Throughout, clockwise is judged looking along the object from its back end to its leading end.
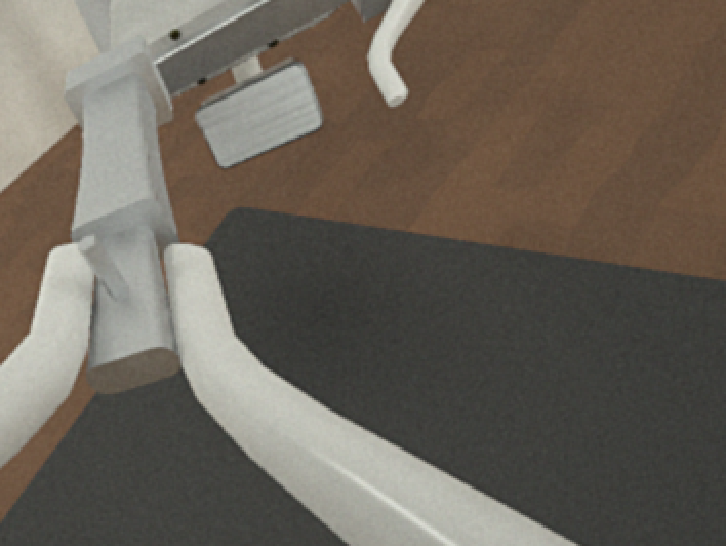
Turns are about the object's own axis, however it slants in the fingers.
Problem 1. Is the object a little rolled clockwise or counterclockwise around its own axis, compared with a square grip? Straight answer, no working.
Counterclockwise
